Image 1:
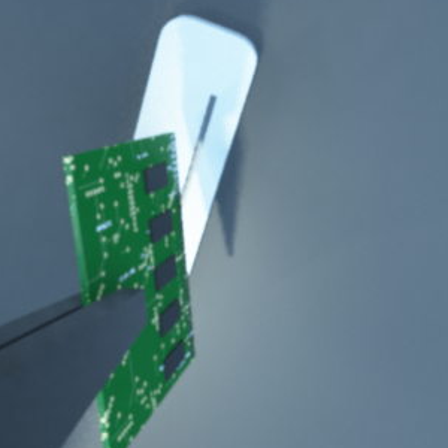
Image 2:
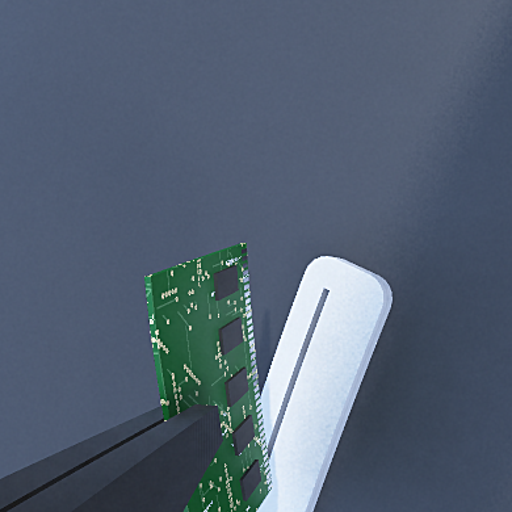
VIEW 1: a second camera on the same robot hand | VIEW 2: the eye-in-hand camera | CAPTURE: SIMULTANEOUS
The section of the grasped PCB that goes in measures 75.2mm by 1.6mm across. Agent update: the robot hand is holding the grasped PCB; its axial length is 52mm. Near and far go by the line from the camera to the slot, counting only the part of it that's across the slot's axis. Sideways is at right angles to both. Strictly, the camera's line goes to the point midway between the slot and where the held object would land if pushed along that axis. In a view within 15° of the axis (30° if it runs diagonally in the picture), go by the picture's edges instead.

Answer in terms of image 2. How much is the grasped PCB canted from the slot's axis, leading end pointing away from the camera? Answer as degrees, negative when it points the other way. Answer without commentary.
+8
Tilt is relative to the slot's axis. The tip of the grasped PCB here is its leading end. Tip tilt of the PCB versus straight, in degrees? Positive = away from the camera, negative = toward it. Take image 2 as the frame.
+8°
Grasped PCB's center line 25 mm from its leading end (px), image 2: x=220, y=404
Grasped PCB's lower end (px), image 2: x=255, y=372
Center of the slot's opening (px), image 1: x=182, y=198
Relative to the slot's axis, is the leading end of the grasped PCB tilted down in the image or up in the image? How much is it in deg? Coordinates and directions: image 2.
Up, 15°
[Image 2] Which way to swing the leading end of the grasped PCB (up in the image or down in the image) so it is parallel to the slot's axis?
Down
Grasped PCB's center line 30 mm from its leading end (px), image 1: x=137, y=285
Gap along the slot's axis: 15.5 mm
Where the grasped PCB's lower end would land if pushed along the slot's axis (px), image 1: x=191, y=226
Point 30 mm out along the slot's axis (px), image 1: x=164, y=243
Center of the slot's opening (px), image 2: x=286, y=400
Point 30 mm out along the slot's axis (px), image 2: x=230, y=416
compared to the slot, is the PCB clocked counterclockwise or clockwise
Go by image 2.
counterclockwise
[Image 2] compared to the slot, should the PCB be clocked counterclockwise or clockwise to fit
clockwise
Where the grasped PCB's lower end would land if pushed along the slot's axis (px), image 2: x=282, y=367
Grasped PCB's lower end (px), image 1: x=183, y=248
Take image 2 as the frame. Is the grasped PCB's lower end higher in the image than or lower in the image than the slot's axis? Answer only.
Higher
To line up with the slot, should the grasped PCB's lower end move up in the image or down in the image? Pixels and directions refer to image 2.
Down
